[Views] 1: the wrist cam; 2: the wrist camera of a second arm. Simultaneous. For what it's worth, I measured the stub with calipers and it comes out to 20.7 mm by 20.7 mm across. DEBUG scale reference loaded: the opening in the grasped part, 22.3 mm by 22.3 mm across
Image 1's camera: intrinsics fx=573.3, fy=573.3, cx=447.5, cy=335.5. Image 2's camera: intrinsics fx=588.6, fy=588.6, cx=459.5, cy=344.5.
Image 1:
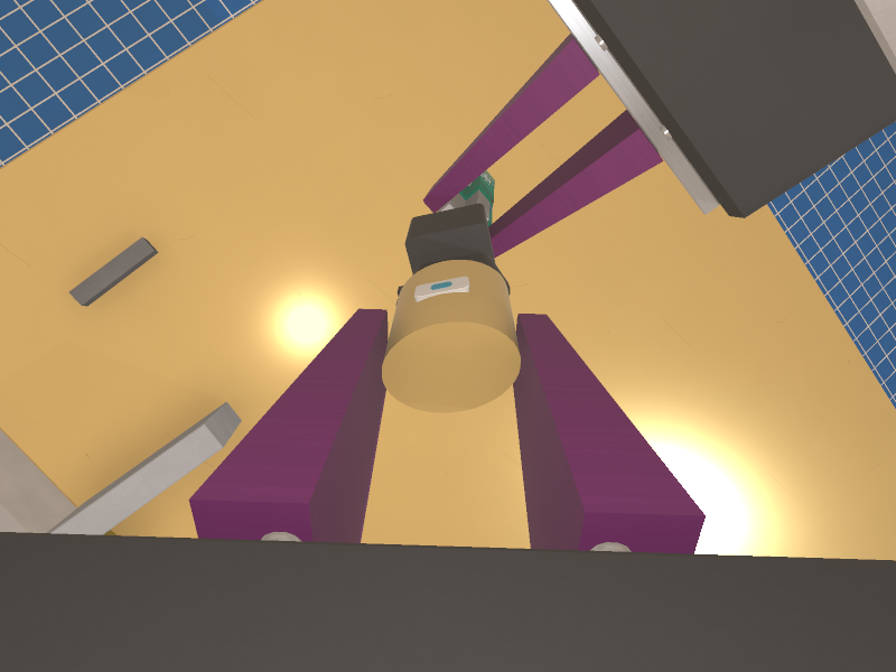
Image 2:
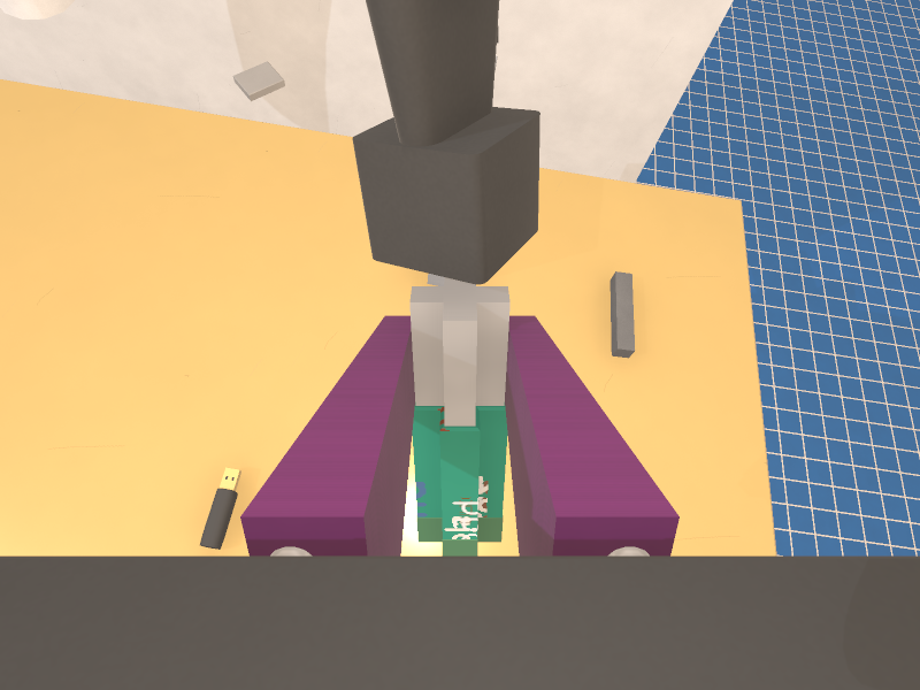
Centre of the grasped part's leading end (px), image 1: (454, 245)
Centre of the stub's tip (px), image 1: (461, 231)
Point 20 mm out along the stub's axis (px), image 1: (458, 247)
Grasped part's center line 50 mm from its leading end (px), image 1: (452, 303)
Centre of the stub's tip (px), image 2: (460, 294)
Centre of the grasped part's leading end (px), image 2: (457, 244)
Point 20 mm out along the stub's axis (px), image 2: (460, 203)
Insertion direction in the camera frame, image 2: [0.00, 0.82, 0.58]
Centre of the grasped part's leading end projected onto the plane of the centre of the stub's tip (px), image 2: (457, 286)
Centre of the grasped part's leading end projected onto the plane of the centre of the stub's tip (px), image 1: (456, 237)
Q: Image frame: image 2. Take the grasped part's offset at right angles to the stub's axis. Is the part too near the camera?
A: No
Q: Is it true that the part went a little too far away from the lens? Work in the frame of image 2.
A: Yes
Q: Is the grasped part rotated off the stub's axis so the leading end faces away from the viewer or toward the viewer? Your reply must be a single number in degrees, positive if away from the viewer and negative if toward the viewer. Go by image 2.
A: 1
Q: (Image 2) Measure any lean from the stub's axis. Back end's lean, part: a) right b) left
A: b
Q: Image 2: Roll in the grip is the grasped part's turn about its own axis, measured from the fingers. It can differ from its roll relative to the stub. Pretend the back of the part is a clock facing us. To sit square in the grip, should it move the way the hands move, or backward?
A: It should move the way the hands move, 14°.
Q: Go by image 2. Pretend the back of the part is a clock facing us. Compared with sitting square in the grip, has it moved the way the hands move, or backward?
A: It has moved backward, 14°.
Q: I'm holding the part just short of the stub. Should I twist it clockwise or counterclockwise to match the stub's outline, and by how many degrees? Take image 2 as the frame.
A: Counterclockwise, 30 degrees.
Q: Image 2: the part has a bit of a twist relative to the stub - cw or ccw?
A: cw
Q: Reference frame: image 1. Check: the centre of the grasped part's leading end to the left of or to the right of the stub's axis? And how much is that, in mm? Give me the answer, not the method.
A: Left, 1 mm
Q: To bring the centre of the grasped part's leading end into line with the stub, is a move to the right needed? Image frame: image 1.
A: Yes
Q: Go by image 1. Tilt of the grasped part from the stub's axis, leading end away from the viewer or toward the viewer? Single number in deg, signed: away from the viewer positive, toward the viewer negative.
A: -1
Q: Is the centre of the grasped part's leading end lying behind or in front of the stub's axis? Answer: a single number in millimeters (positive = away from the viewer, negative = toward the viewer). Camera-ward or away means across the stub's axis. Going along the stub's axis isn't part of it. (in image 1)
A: 3
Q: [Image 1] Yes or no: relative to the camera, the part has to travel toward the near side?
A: Yes
